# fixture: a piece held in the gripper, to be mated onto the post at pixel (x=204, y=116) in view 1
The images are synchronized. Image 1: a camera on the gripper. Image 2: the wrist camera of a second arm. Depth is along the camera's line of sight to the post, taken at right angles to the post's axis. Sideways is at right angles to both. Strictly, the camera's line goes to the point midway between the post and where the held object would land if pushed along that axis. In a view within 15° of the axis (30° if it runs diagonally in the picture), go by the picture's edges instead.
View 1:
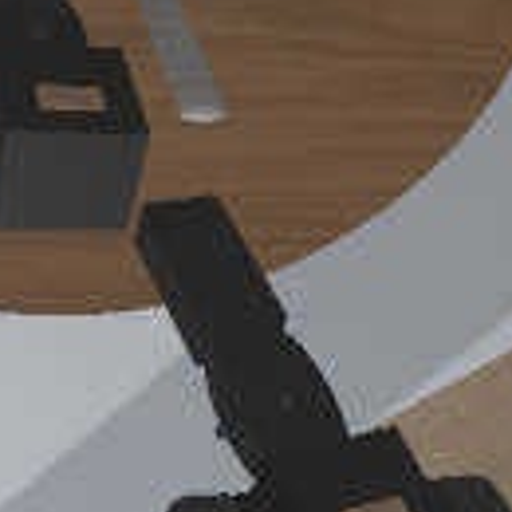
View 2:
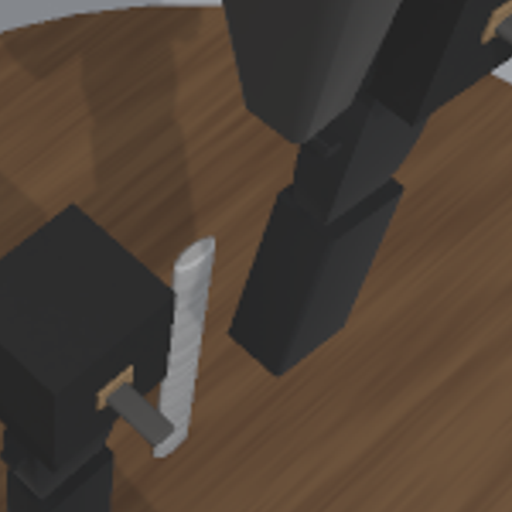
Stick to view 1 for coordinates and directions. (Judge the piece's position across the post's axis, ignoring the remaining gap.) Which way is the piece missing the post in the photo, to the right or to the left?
It's missing it to the left.
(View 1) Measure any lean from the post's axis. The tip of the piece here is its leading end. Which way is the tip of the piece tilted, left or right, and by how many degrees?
Left, 9 degrees
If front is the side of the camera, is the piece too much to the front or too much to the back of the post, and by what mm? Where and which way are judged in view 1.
Too much to the back, 10.0 mm.
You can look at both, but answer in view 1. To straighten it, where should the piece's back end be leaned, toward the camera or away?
It should be leaned toward the camera.
